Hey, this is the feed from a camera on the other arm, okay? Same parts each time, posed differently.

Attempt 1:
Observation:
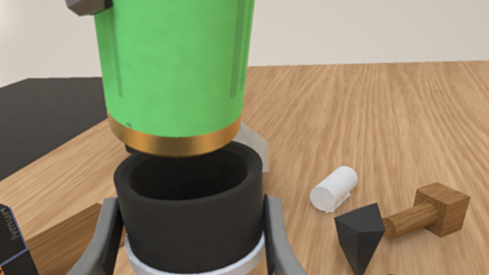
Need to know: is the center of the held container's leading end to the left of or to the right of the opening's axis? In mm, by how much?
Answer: left, 2.1 mm
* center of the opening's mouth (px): (188, 165)
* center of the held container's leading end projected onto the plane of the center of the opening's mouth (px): (182, 171)
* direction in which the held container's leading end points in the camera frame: [-0.07, 0.74, 0.67]

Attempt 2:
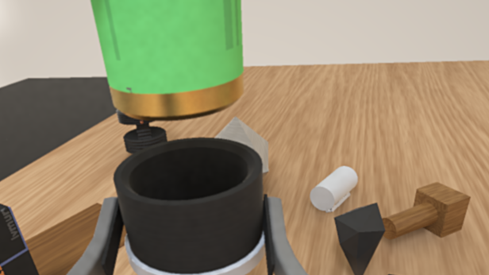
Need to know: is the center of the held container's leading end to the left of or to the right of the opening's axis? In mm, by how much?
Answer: 0.0 mm
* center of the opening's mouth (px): (188, 165)
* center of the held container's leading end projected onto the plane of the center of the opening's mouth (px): (188, 165)
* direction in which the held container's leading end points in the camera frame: [0.07, 0.83, 0.55]

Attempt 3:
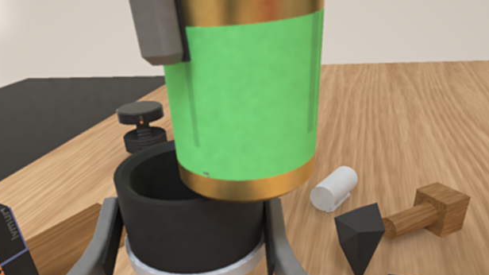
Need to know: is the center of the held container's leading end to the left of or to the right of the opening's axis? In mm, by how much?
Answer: right, 17.4 mm
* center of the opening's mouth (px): (188, 165)
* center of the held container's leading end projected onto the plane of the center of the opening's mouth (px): (246, 183)
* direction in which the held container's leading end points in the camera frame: [0.08, 0.83, 0.56]

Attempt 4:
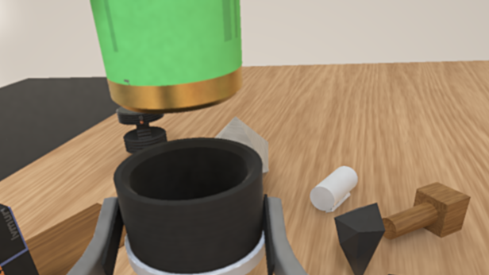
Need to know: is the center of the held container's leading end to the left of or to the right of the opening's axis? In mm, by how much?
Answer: left, 0.2 mm
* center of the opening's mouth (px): (188, 165)
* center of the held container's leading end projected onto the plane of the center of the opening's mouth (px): (187, 165)
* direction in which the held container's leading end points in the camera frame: [0.07, 0.83, 0.55]

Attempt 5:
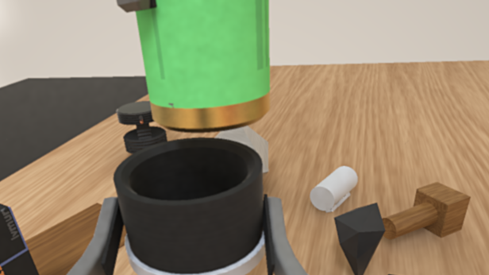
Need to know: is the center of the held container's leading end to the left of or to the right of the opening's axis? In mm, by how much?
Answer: right, 9.2 mm
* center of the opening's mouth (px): (188, 165)
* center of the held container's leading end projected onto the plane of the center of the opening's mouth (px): (214, 152)
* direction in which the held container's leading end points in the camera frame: [0.08, 0.87, 0.48]

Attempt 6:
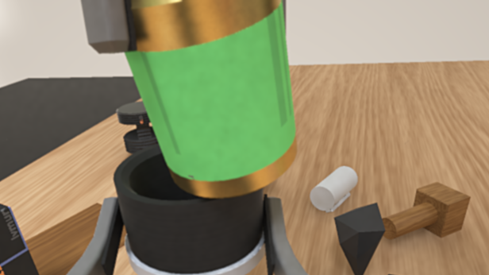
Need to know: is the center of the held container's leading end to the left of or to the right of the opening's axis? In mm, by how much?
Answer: right, 14.2 mm
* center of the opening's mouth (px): (188, 165)
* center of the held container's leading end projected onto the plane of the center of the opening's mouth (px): (234, 174)
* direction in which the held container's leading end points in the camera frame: [0.22, 0.72, 0.66]

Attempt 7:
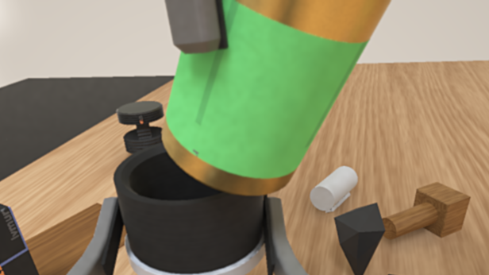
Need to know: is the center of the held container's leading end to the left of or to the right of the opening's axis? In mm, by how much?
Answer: right, 12.0 mm
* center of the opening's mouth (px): (188, 165)
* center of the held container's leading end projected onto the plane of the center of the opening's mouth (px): (229, 184)
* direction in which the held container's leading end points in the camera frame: [-0.30, 0.69, 0.66]

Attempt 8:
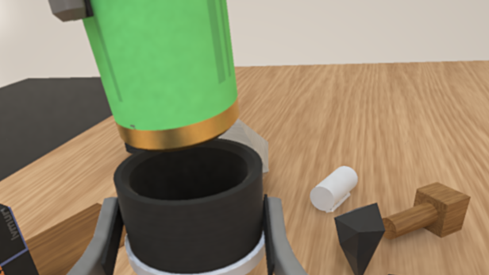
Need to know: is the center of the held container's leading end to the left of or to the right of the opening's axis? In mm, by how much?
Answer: left, 0.7 mm
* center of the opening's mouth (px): (188, 165)
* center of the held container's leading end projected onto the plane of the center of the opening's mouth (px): (185, 161)
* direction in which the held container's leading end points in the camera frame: [0.14, 0.79, 0.60]
